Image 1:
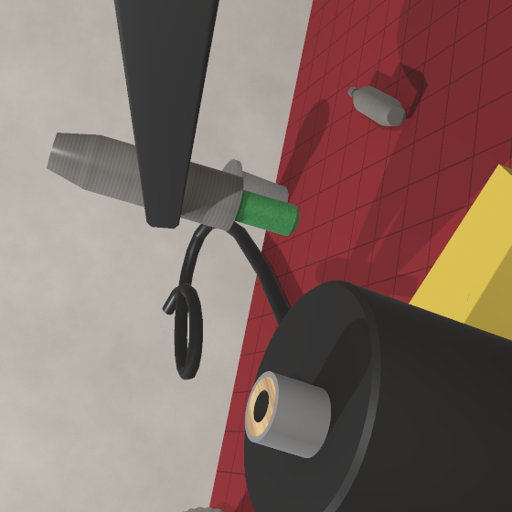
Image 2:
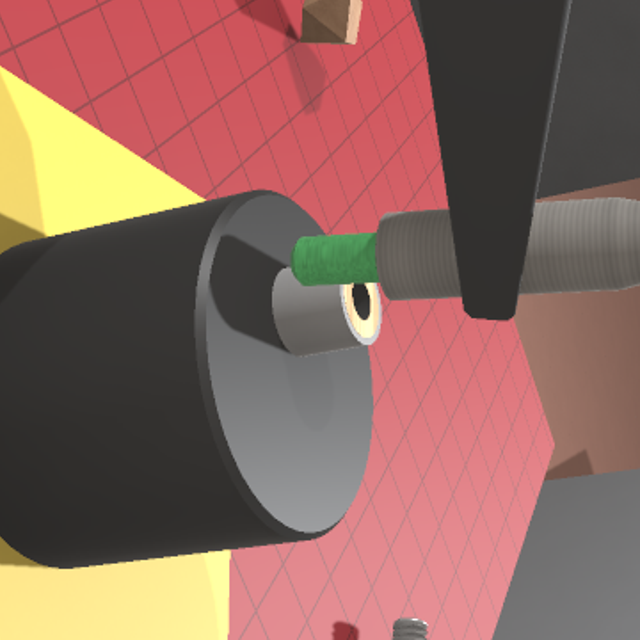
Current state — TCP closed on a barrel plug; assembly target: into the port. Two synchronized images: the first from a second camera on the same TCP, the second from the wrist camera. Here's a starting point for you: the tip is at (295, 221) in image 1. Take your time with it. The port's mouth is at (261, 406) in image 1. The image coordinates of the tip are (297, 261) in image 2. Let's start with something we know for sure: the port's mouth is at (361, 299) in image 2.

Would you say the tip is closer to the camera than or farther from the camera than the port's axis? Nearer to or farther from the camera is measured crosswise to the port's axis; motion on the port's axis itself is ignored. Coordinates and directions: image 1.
closer
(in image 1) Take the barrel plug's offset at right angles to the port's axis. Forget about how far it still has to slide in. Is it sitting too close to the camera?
Yes
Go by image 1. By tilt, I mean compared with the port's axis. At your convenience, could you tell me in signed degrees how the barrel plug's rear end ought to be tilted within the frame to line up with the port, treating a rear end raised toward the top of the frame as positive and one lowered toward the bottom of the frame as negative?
+3°
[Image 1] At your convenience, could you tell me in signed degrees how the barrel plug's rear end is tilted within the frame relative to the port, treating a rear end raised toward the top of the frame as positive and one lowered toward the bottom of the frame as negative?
-3°
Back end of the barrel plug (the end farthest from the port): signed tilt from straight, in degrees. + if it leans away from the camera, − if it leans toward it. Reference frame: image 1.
8°
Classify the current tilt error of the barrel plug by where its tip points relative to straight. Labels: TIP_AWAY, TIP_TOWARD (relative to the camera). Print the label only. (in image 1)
TIP_TOWARD
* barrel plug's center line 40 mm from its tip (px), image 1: (69, 155)
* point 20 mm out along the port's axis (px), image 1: (159, 374)
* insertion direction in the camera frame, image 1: [0.92, 0.34, 0.19]
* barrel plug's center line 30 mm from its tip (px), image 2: (561, 246)
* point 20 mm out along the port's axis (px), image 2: (497, 274)
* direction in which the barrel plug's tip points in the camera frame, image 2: [-0.96, 0.06, 0.28]
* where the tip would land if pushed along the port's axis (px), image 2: (233, 274)
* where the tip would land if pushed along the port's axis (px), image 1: (337, 237)
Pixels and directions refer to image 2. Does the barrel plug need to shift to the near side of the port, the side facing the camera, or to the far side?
far
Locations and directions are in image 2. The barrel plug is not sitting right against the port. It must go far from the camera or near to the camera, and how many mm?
Far from the camera, by 33.0 mm.
